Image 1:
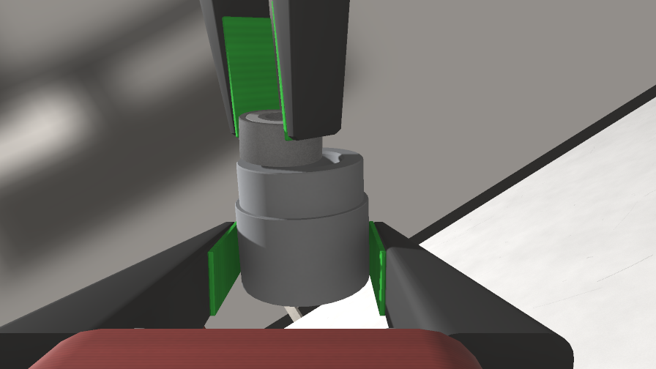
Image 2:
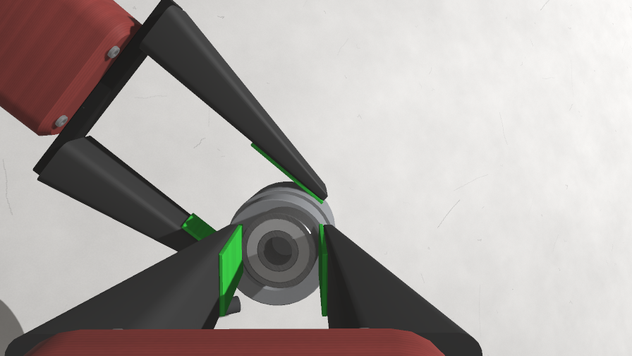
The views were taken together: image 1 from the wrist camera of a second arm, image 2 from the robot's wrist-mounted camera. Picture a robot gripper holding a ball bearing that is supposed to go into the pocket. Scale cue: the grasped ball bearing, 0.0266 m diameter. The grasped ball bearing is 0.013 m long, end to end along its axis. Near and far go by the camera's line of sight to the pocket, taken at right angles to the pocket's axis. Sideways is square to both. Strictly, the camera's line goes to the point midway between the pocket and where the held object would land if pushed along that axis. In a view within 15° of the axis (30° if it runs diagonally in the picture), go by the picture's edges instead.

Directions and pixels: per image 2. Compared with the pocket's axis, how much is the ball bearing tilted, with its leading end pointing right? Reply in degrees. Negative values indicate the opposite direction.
5

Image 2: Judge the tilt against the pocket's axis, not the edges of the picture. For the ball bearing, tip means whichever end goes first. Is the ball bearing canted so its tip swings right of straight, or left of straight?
Right

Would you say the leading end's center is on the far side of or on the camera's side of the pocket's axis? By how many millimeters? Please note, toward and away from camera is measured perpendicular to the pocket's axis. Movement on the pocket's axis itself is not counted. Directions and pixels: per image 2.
5.9 mm to the camera's side

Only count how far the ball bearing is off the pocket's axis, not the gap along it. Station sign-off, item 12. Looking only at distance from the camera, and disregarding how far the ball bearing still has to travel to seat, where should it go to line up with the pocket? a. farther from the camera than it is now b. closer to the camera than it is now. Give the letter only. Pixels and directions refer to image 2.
a

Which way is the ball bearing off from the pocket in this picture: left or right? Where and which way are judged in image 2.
right

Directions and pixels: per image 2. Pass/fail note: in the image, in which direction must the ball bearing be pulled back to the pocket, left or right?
Left
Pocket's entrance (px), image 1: (300, 158)
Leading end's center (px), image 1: (281, 155)
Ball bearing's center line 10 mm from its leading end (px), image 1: (281, 124)
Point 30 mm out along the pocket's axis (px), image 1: (295, 63)
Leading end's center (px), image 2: (285, 241)
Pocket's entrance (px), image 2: (276, 253)
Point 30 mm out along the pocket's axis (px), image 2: (263, 280)
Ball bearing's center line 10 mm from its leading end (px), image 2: (279, 249)
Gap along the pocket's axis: 1.4 mm
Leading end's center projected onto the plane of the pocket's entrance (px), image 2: (285, 240)
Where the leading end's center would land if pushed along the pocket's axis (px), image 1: (281, 159)
